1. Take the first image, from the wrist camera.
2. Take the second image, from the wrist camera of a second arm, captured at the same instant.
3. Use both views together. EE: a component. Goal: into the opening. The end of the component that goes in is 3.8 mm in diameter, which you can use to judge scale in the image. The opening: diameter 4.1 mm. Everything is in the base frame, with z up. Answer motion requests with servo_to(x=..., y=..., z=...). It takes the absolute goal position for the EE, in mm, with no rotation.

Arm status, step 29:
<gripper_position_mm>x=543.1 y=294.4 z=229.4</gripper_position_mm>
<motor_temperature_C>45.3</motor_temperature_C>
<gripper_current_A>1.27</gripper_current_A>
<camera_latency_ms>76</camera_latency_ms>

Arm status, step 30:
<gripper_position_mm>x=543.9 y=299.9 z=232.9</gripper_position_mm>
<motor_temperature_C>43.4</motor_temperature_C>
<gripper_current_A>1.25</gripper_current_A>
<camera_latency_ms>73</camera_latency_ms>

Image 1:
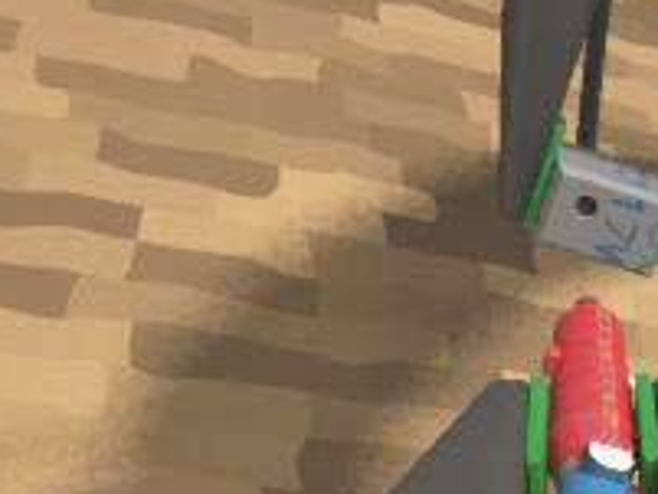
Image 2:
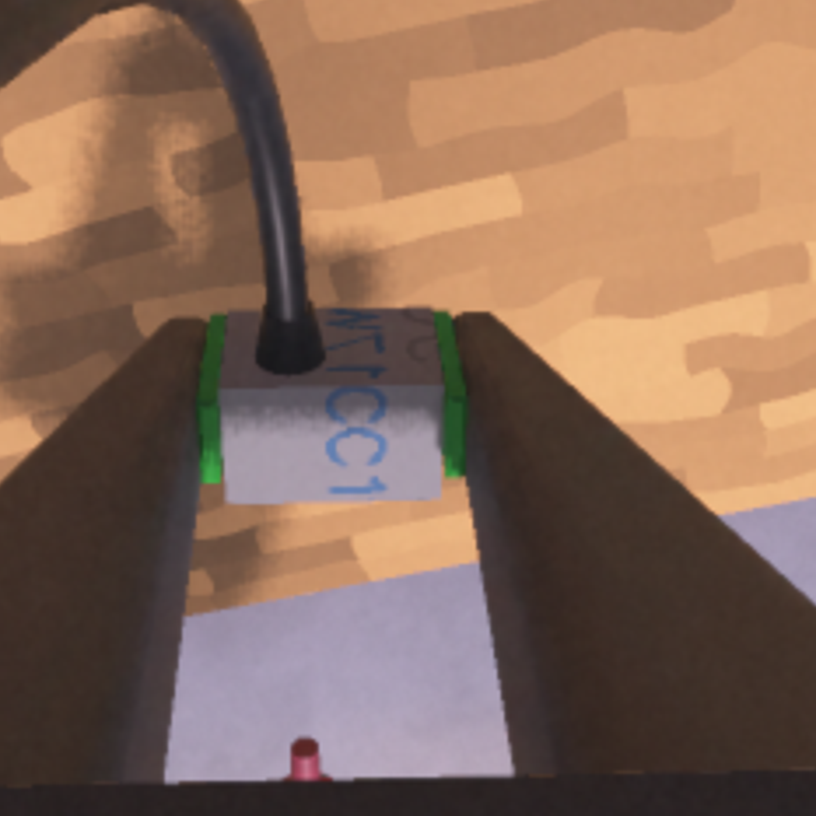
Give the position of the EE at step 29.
x=543.1 y=294.4 z=229.4
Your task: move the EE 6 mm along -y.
servo_to(x=543.9, y=293.9, z=232.9)
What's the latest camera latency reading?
73 ms
